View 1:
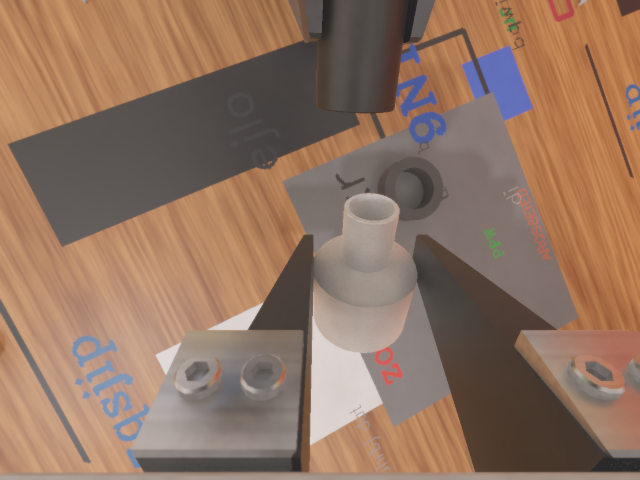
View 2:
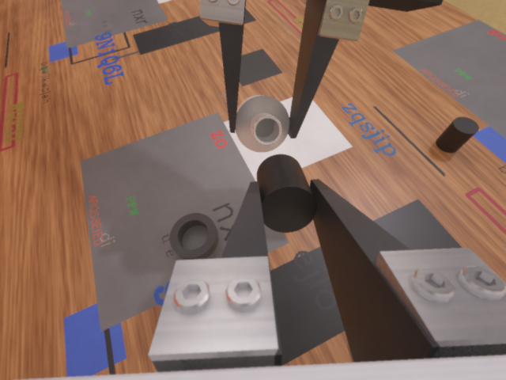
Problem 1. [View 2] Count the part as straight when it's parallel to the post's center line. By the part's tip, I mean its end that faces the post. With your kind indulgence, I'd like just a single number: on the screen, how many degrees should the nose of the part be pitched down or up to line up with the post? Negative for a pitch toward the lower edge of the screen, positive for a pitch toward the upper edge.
-11°
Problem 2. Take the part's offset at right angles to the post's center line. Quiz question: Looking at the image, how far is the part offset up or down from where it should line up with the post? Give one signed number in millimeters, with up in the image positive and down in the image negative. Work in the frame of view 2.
-16.3 mm
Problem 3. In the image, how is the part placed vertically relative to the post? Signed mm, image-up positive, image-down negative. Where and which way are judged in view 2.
-16.3 mm
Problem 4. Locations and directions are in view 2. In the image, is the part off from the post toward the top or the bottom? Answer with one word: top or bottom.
bottom
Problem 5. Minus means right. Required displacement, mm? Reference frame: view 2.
2.8 mm
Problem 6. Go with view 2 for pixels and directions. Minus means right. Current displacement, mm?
-2.8 mm
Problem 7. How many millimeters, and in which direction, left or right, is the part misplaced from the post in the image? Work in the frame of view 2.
2.8 mm, right
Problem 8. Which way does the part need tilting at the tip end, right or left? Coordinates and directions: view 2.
Left
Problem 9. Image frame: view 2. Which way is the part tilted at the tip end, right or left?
Right
